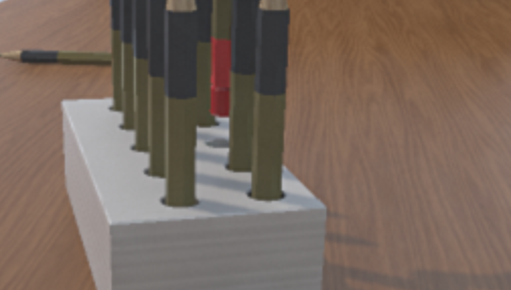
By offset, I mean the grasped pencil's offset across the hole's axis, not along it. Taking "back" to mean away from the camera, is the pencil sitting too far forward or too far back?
too far forward

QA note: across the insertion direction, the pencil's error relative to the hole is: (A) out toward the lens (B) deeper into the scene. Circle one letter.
A
